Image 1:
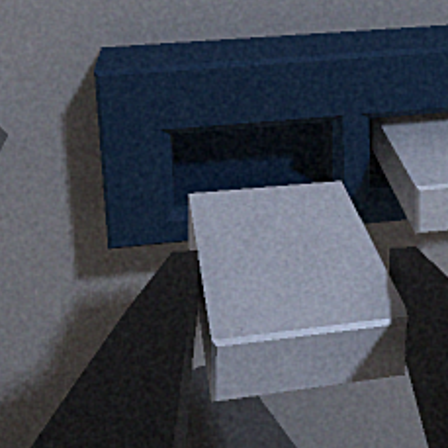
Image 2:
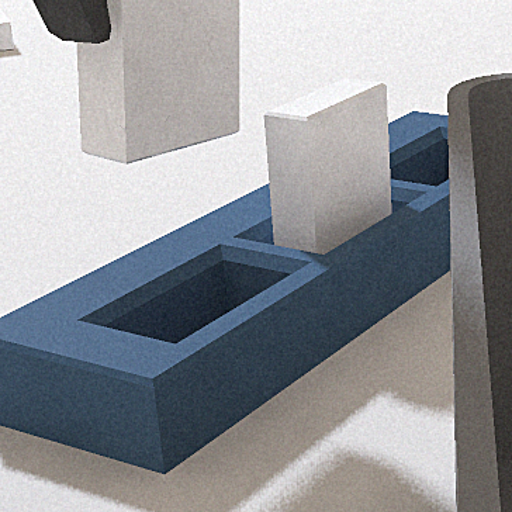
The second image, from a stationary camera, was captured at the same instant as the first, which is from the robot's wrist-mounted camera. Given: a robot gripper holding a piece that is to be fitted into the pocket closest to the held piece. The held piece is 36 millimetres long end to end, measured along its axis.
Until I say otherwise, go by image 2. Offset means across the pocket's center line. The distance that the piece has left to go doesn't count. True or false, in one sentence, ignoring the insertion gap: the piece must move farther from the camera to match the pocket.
False, it must not move farther from the camera.

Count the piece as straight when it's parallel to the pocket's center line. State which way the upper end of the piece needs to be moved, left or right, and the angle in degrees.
Left, 5 degrees

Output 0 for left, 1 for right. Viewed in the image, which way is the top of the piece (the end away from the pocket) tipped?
1

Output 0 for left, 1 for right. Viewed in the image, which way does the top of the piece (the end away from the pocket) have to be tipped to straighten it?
0

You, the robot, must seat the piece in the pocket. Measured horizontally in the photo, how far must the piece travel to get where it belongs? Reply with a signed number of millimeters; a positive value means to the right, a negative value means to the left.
+3 mm
